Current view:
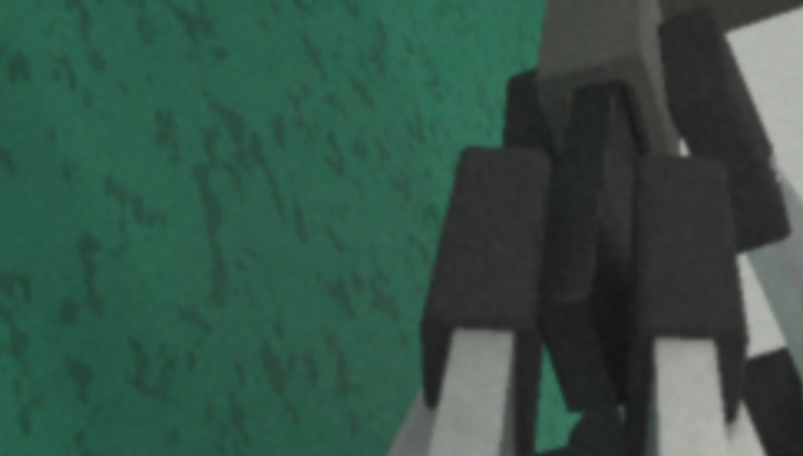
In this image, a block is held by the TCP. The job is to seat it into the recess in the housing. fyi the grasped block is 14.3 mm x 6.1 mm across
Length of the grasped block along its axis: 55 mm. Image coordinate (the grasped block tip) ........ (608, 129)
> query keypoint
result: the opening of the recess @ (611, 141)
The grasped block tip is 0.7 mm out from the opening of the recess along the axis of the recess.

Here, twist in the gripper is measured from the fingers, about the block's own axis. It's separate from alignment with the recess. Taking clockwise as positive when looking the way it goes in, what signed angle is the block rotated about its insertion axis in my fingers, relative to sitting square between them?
-16.5°
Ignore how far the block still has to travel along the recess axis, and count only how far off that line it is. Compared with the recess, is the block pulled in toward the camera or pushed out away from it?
Pulled in
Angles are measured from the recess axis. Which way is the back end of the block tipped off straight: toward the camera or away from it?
The back end is tipped toward the camera.
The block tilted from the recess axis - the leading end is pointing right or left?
right
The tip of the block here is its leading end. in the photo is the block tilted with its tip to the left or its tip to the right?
right
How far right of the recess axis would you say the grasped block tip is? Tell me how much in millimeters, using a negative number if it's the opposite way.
-0.4
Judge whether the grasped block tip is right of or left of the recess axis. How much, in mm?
0.4 mm left
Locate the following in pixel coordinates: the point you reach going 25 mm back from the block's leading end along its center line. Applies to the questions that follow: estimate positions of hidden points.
(597, 215)
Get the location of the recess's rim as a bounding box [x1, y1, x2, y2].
[567, 85, 652, 195]
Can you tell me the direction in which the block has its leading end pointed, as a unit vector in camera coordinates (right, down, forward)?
[0.05, -0.40, 0.92]
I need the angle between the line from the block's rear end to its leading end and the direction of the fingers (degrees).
4.8
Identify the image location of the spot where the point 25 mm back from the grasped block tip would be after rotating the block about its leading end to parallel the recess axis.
(606, 228)
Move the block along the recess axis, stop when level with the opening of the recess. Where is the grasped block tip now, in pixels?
(608, 127)
